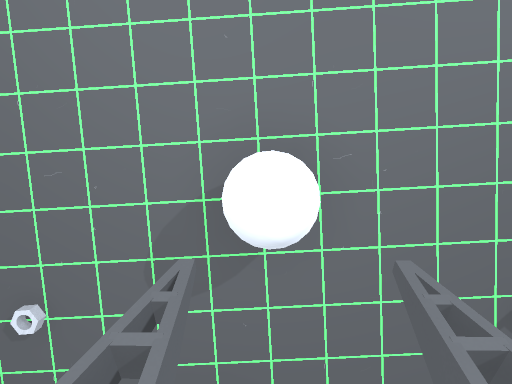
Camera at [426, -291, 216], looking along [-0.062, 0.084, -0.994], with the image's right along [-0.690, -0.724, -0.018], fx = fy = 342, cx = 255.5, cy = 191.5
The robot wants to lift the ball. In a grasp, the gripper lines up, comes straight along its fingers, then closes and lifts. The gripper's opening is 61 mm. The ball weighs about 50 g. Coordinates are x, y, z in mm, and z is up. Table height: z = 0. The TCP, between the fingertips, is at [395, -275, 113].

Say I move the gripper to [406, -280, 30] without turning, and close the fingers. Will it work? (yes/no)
yes

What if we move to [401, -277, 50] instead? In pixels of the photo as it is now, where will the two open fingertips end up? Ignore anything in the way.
[214, 212] and [339, 213]

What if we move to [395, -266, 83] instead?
[194, 255] and [347, 257]

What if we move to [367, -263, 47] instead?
[242, 278] and [362, 280]

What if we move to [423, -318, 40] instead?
[244, 123] and [365, 123]

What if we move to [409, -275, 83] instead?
[186, 215] and [341, 216]

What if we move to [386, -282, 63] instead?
[241, 235] and [376, 236]
